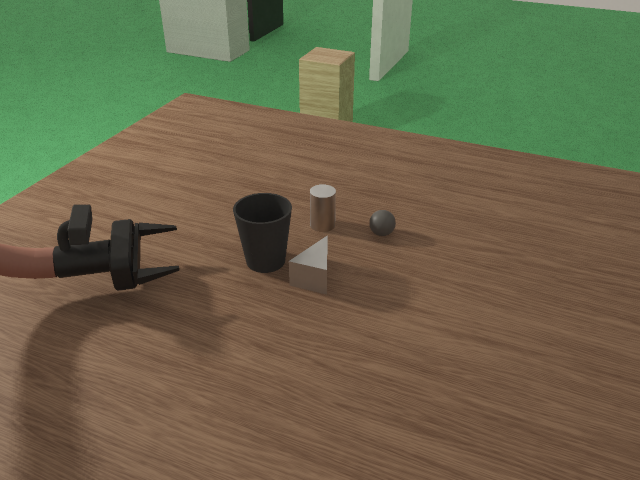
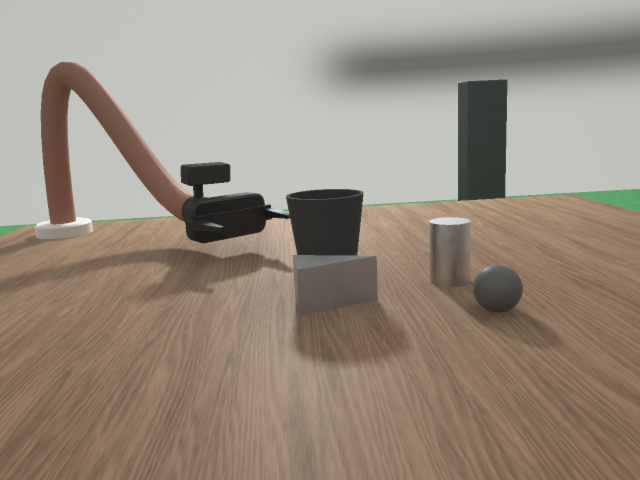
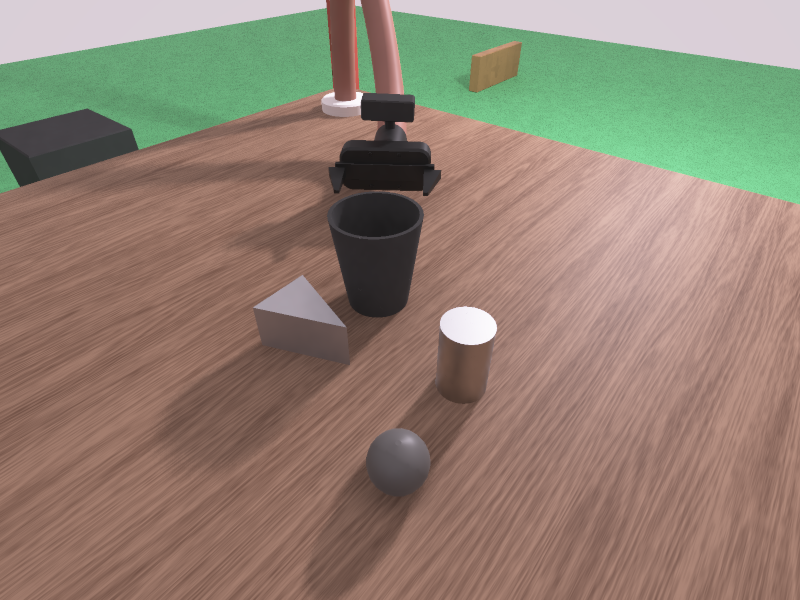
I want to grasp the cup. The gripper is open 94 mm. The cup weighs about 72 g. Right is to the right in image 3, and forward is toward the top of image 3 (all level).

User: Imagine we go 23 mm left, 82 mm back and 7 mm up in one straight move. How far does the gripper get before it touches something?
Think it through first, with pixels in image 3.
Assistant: Path of the gripper's tip: [380, 193] to [354, 225]
Height above the table: 50 mm to 57 mm
Nothing is in the way.
Answer: All the way
